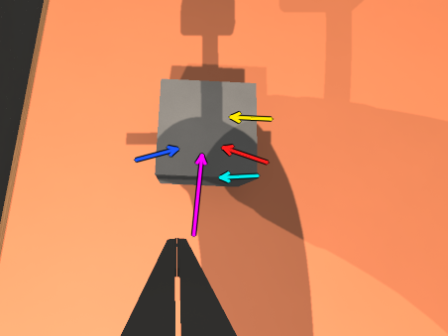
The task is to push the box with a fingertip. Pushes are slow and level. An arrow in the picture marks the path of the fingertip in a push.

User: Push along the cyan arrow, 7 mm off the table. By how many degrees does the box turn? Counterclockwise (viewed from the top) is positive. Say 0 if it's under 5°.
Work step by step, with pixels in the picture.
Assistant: The push goes from (257, 175) to (220, 177).
In the picture, it goes mostly left.
The center of mass is at (203, 138). Projected to the push's height, it's at (200, 146).
The push's line passes below the center of mass.
Pushing left, below the center of mass, turns it clockwise.
Answer: -21
